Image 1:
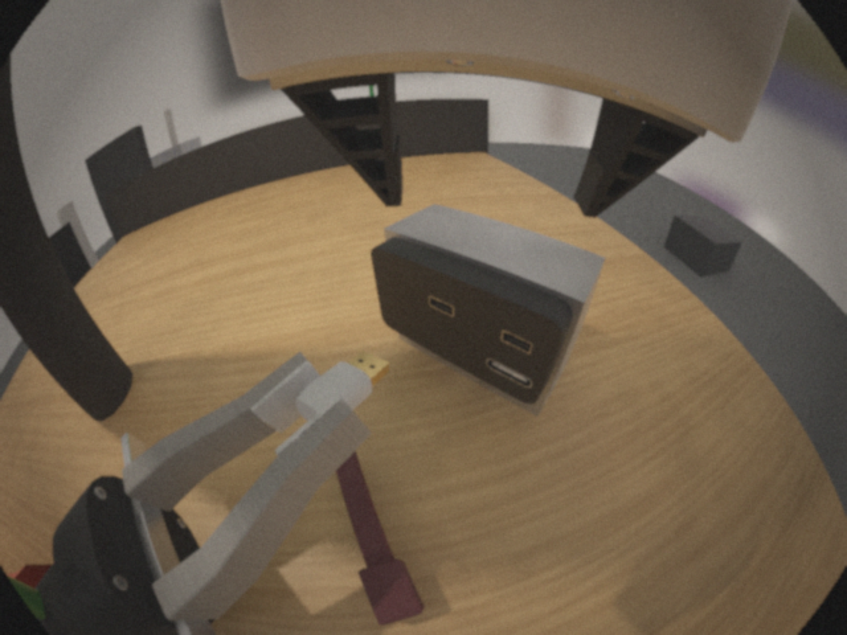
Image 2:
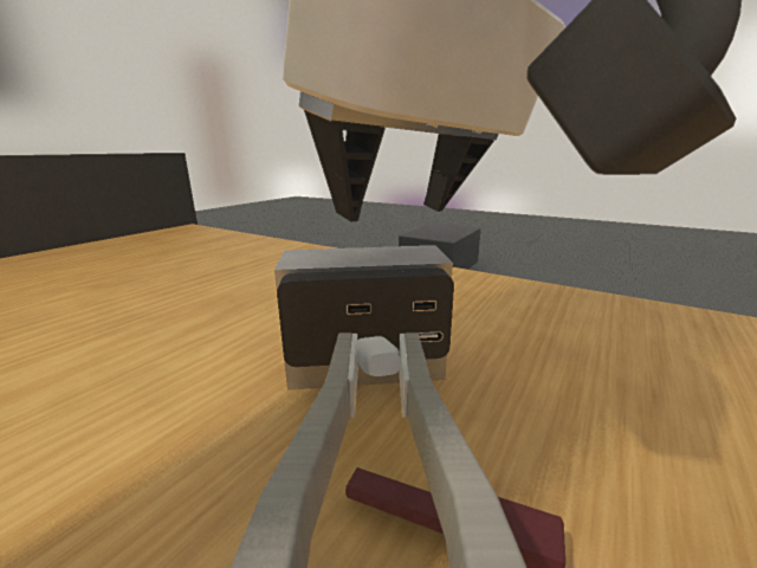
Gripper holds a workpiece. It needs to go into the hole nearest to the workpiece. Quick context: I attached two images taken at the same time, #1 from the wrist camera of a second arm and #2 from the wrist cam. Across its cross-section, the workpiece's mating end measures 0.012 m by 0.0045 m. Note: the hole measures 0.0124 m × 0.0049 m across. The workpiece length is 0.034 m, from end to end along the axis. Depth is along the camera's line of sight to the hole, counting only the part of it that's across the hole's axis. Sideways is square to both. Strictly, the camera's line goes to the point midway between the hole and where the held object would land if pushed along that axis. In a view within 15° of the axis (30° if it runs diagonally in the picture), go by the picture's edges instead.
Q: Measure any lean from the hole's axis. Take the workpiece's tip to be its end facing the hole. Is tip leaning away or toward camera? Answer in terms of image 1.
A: away

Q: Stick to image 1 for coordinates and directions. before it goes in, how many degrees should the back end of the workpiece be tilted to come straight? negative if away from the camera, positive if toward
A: -18°

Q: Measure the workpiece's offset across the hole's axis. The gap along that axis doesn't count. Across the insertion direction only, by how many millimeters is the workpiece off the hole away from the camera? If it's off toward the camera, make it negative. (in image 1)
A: -1 mm

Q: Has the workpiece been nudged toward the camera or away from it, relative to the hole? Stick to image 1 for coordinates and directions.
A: Toward it
